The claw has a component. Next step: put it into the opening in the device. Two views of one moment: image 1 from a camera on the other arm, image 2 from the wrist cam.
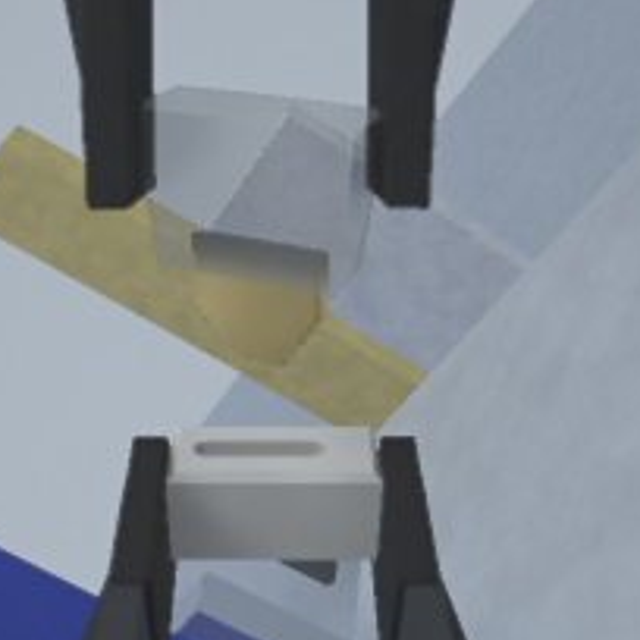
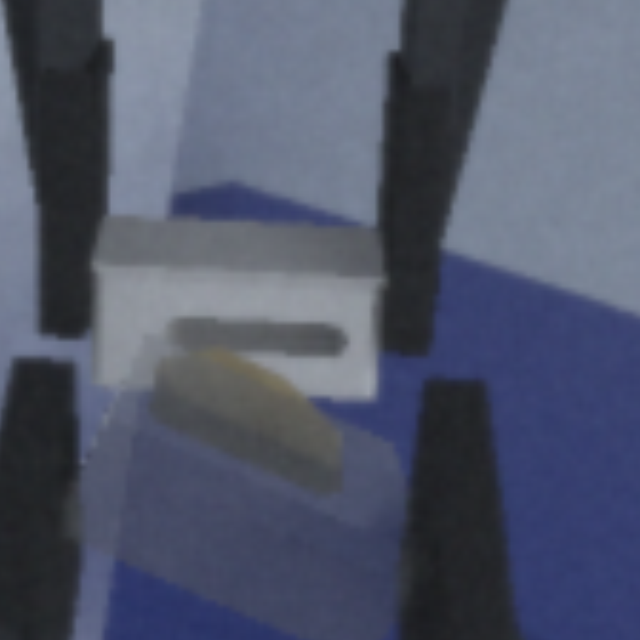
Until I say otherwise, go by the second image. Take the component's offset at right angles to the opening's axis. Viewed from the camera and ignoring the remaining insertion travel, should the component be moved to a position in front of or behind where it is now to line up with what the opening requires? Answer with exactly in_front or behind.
behind
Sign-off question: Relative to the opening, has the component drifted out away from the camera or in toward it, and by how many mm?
In toward the camera, 5.2 mm
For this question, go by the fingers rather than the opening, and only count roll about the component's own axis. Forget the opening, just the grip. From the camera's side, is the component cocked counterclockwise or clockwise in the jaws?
clockwise
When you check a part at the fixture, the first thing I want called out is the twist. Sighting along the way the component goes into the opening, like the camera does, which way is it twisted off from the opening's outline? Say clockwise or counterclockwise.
clockwise
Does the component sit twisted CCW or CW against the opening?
It sits twisted 24° CW.
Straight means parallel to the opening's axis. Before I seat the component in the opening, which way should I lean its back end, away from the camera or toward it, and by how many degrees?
Away from the camera, by 2 degrees.
